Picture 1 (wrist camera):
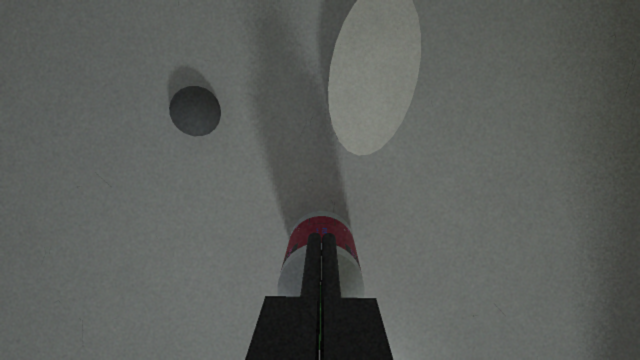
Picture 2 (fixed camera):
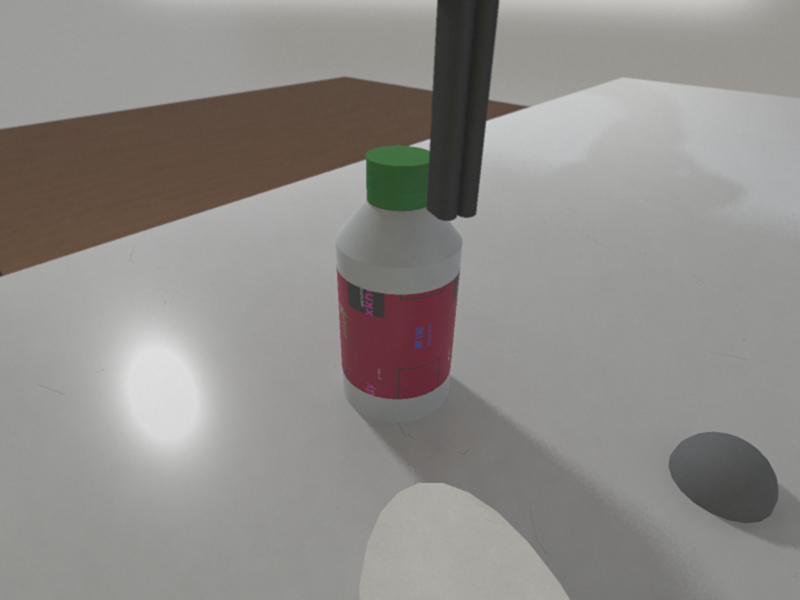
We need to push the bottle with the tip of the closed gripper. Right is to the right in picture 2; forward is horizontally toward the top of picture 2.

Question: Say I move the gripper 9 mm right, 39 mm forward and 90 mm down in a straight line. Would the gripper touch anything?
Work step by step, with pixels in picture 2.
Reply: Path of the gripper's tip: [451, 212] to [449, 350]
Height above the table: 112 mm to 22 mm
After 30 mm, a finger hits the bottle at [431, 259].
Answer: Yes
